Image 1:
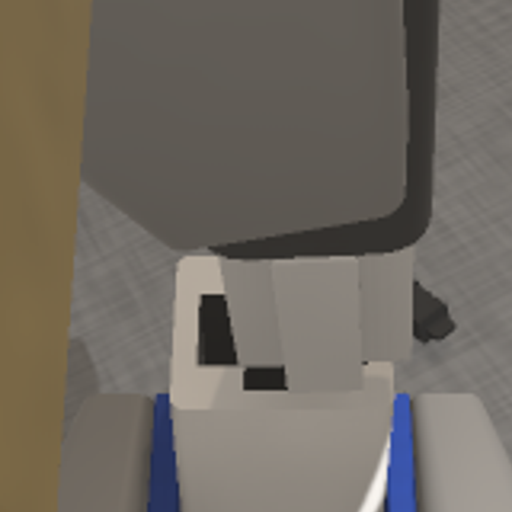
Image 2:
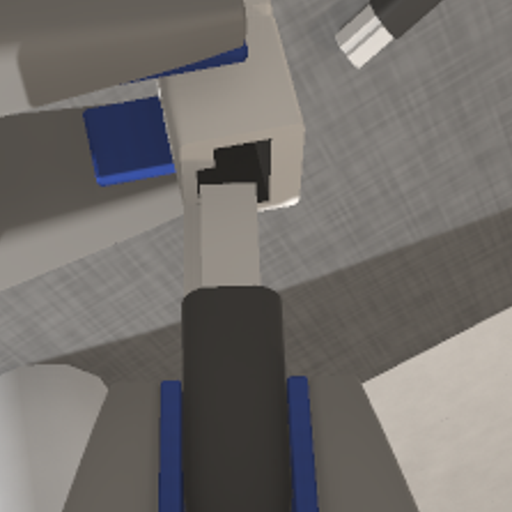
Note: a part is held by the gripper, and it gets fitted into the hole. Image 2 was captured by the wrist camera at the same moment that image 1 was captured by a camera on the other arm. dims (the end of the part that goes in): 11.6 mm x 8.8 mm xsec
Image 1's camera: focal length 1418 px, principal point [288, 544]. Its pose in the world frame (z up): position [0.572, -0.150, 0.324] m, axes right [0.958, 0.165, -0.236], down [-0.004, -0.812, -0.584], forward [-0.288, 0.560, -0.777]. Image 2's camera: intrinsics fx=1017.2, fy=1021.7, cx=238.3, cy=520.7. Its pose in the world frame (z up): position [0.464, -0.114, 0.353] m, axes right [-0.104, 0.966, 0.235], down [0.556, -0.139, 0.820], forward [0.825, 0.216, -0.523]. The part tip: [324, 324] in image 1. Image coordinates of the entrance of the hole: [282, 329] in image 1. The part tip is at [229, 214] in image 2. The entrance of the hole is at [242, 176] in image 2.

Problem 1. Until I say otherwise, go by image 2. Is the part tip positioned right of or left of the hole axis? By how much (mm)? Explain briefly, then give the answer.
Tip at [229, 214], hole at [242, 176]
Gap along the axis ≈ 3.0 mm
Pushed straight in, it lands at [224, 194]
Its miss has a component of 22.4 px left
Scale that way ≈ 8.15 px/mm
Offset = 22.4 / 8.15 = 2.7 mm
=> Left, 2.7 mm
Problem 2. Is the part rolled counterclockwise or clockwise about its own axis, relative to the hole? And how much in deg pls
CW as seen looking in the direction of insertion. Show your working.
Across its tip, its midline runs from [193, 215] to [264, 213]
Matched to the hole, that would run from [193, 215] to [264, 213]
So it's rolled about 0°
=> 0°
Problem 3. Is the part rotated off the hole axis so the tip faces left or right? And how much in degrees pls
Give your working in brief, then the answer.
Tip at [229, 214]
30 mm back along its center line: [235, 432]
If it were straight, that would be at [281, 435]
The difference has a component of 42.9 px left
At about 8.83 px/mm, that's 42.9 / 8.83 = 4.9 mm
Its tail end leans asin(4.9 / 30) = 9° that way, so its tip points right
=> Right, 9°
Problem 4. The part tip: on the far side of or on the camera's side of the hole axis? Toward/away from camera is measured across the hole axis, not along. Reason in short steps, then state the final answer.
Image 2: tip at [229, 214], hole at [242, 176]
Image 1: tip at [324, 324], hole at [282, 329]
Let g be the gap along the axis, d the offset away from image 2's camera, and s the offset to the right in image 2
s ≈ -2.7 mm
In image 2 it looks 3.9 mm out along the axis: 0.81 g + 0.59 d + 0.01 s = 3.9
In image 1 it looks 2.9 mm across the axis (right is positive): 0.99 d - 0.13 s = 2.9
Solving: g = 3.0 mm, d = 2.6 mm
=> Far side
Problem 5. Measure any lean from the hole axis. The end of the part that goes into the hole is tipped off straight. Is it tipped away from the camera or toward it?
away
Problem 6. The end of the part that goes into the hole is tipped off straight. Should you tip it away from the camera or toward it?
toward
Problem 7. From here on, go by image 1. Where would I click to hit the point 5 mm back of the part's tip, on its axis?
[320, 281]
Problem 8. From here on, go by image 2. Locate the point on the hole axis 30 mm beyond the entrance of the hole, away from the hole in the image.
[297, 396]
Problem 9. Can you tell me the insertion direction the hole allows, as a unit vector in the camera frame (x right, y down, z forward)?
[-0.20, -0.93, 0.31]
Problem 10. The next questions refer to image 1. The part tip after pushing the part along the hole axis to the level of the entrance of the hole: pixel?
[323, 354]
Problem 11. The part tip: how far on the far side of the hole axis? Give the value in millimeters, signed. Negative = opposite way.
-2.3
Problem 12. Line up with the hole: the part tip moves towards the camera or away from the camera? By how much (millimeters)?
Away, 2.3 mm
